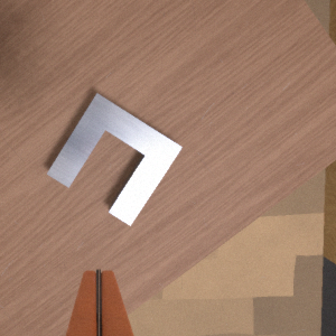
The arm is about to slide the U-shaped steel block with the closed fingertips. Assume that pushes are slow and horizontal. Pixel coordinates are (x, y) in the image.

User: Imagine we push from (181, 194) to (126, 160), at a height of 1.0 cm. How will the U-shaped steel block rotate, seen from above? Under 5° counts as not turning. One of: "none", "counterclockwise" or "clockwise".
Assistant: none
